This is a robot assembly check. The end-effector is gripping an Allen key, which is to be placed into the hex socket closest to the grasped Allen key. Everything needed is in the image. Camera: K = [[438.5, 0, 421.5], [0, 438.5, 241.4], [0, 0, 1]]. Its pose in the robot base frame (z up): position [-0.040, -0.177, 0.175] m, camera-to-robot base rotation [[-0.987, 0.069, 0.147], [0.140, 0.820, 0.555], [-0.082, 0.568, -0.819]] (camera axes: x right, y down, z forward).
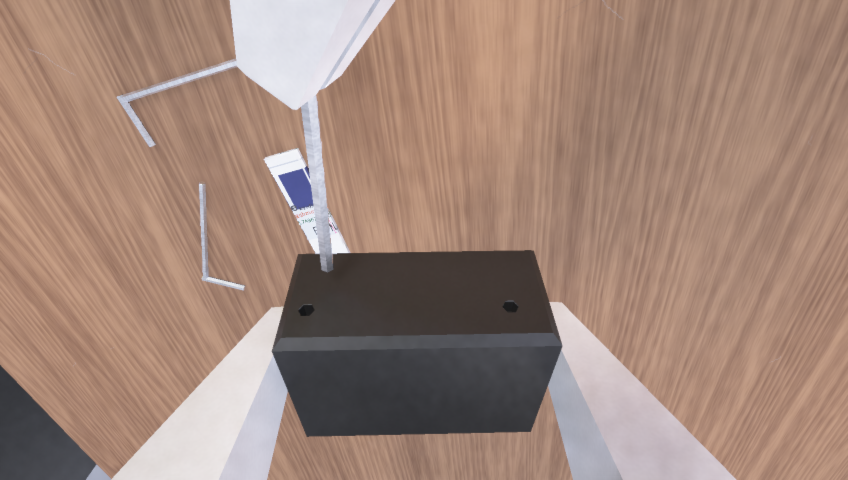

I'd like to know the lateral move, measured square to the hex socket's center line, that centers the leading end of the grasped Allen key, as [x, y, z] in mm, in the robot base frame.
[3.9, 0.6, 8.3]
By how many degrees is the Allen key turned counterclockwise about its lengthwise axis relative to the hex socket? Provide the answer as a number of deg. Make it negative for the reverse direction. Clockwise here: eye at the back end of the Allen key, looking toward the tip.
-23
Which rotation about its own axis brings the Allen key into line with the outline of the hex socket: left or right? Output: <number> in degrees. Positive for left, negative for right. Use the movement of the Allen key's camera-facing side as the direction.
-23
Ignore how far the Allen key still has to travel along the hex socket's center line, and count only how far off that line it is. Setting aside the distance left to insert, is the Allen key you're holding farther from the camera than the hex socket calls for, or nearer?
Farther
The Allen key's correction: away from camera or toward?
Toward the camera.
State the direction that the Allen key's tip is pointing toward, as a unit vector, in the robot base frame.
[0.22, 0.96, -0.15]
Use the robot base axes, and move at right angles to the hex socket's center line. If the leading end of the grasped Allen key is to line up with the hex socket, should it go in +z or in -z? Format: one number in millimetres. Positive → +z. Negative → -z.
8.3
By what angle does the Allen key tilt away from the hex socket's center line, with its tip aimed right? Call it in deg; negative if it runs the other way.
-4
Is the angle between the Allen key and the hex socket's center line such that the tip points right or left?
Left
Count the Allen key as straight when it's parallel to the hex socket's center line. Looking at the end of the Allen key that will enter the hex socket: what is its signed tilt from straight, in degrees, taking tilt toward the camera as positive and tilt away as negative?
-3°
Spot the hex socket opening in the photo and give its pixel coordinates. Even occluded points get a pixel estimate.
(306, 310)
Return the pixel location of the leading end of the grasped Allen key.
(327, 268)
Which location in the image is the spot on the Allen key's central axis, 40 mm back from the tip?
(309, 110)
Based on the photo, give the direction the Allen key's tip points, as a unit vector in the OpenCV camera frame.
[-0.07, 0.72, 0.69]
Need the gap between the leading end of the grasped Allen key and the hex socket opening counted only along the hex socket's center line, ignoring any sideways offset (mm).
5.5 mm
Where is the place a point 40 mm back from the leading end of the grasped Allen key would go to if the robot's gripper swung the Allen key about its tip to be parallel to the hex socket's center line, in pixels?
(293, 106)
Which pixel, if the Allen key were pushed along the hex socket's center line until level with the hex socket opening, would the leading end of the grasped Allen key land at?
(331, 283)
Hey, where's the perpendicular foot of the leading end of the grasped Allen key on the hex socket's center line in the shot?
(301, 294)
